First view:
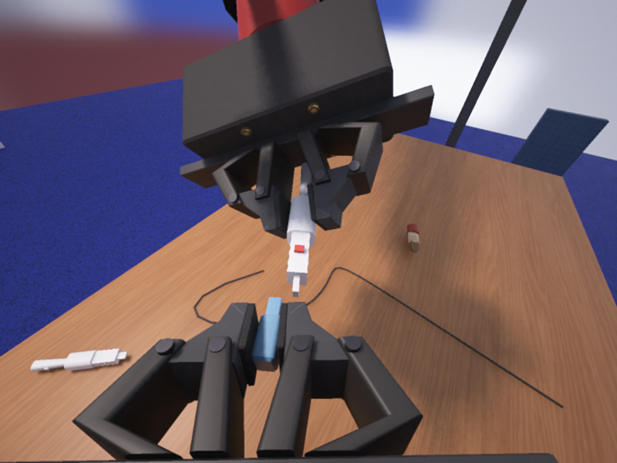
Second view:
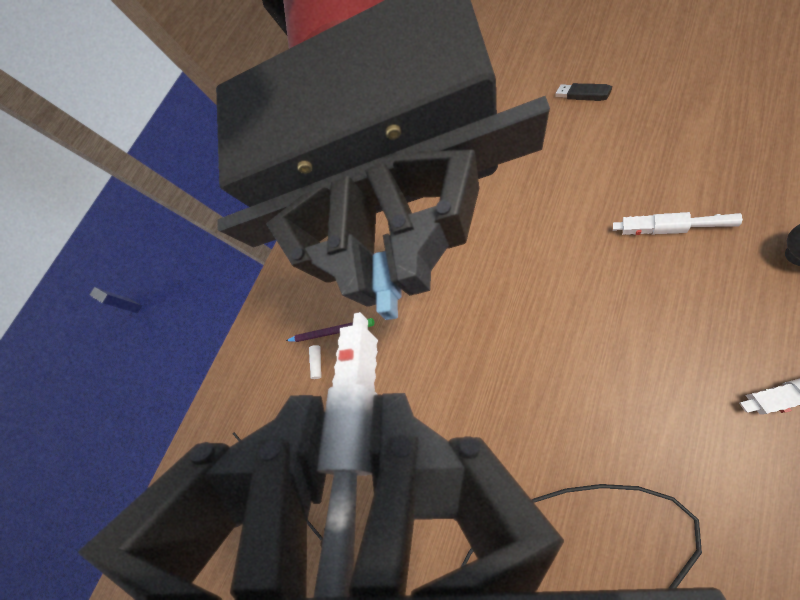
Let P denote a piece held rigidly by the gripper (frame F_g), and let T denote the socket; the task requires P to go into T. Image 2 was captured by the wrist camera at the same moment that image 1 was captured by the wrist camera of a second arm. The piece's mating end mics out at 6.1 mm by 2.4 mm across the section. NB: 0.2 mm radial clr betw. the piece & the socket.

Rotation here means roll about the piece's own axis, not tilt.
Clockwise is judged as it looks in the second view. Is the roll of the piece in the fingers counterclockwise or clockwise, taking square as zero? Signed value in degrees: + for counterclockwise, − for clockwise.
+22

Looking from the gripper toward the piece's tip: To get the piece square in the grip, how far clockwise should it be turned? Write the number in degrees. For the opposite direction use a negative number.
+22
